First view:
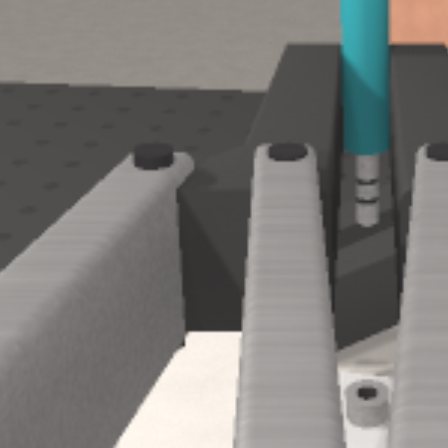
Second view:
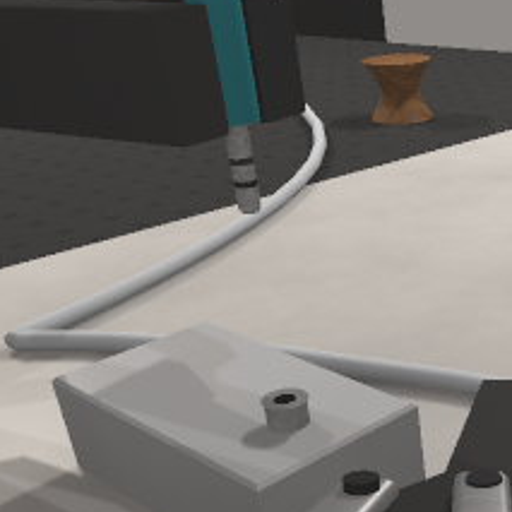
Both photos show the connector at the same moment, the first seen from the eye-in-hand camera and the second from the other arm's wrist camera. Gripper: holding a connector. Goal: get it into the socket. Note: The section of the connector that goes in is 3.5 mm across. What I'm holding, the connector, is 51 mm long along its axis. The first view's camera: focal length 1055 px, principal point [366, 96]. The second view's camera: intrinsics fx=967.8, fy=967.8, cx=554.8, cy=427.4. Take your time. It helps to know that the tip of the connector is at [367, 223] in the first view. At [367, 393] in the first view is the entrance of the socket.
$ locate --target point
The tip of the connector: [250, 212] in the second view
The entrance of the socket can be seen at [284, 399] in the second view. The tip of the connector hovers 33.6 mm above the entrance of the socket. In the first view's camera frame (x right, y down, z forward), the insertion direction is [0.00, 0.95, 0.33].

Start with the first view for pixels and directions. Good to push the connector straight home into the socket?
Yes. It's lined up and straight, so slide it straight in.
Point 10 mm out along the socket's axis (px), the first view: [367, 344]
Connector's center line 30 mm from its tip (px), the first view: [365, 53]
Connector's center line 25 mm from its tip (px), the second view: [220, 43]
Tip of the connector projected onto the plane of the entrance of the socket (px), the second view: [285, 399]
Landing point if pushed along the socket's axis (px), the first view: [367, 392]
